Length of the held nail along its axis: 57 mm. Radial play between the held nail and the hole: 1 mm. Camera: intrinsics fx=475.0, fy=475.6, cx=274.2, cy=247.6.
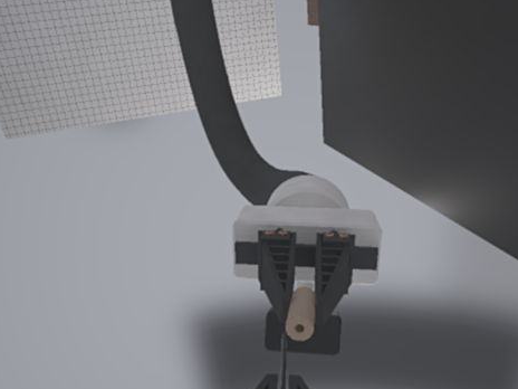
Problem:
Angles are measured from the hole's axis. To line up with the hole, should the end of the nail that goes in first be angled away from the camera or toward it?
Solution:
toward

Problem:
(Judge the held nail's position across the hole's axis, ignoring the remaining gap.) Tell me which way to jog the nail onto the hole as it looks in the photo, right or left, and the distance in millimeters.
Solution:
Right, 6.1 millimeters

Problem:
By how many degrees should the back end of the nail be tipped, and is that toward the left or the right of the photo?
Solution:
4°, toward the left.

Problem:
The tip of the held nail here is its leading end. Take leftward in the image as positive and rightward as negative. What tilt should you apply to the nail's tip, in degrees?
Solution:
-4°

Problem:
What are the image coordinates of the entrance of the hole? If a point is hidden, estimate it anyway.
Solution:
(299, 328)

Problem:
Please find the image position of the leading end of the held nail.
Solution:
(284, 332)

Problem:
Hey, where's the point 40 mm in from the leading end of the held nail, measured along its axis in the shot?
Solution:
(283, 382)

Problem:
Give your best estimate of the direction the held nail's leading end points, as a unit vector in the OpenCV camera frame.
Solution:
[0.03, -0.27, 0.96]

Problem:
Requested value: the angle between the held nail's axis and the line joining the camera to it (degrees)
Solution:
26 degrees

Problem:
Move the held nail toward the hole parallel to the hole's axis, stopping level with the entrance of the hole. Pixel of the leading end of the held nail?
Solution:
(285, 326)

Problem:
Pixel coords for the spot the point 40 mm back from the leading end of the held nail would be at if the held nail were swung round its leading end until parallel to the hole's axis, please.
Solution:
(273, 387)

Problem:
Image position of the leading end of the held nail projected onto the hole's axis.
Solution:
(298, 334)
